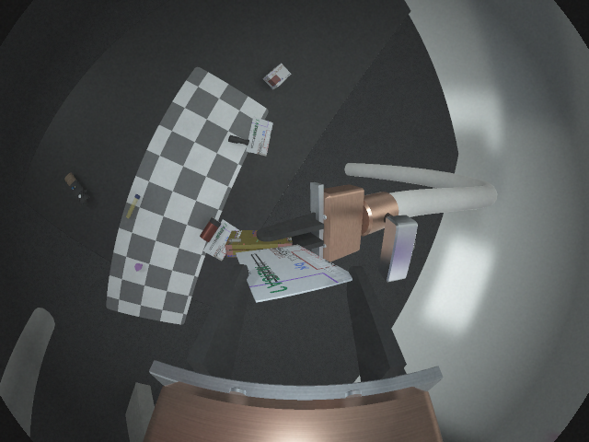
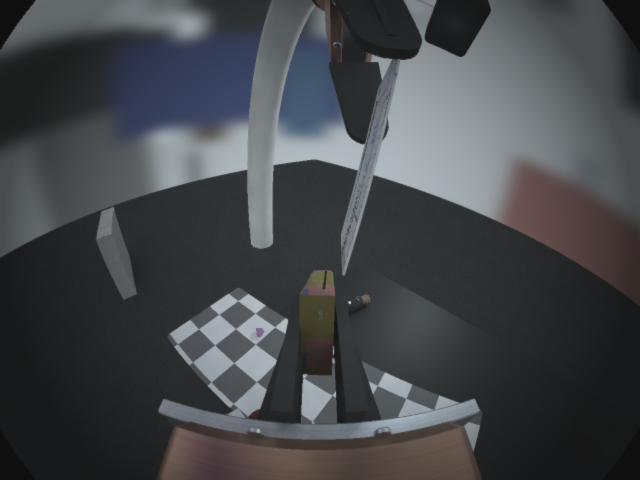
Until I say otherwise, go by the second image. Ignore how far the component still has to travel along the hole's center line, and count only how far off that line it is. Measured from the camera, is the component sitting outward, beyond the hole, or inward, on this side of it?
Inward
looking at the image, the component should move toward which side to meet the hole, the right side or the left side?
the left side
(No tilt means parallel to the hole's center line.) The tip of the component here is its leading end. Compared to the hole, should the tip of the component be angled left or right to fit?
Right.
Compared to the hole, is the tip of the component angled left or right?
Left.
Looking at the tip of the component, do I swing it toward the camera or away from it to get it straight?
Toward
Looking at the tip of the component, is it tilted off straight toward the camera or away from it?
Away
